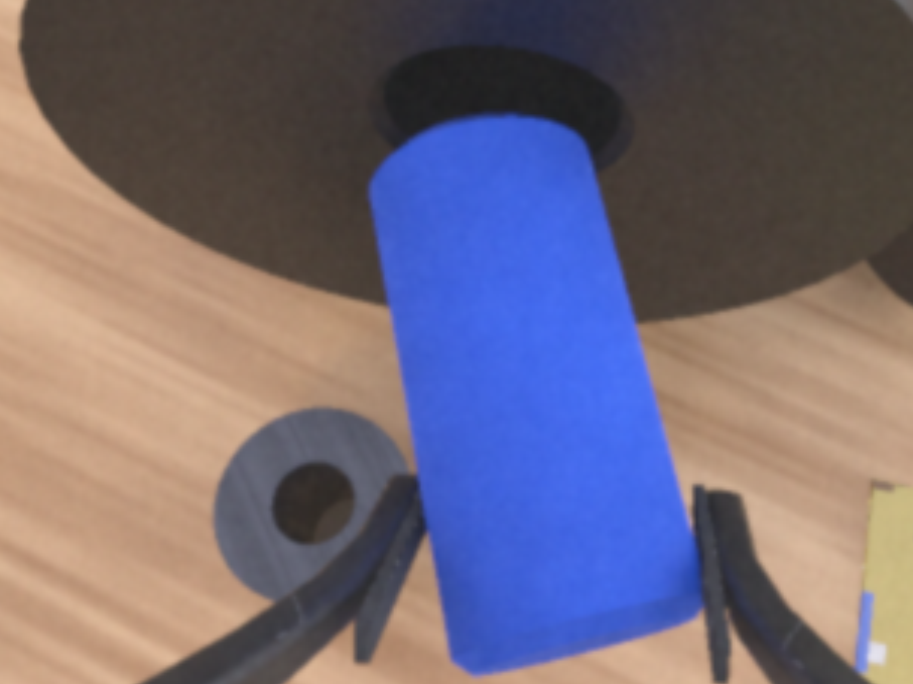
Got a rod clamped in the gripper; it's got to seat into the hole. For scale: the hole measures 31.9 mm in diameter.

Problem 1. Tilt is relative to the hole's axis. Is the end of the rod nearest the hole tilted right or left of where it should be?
left

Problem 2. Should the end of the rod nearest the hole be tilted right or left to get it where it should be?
right

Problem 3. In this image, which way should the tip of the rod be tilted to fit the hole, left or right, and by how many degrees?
Right, 16 degrees

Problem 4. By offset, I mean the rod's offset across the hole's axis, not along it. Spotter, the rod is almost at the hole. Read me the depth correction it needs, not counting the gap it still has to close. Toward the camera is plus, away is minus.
+5 mm

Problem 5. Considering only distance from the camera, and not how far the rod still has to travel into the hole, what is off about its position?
It is too far from the camera

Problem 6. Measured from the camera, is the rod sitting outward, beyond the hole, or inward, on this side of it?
Outward

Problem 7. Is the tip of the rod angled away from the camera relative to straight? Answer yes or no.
yes

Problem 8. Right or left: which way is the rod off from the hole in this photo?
It's off to the left.
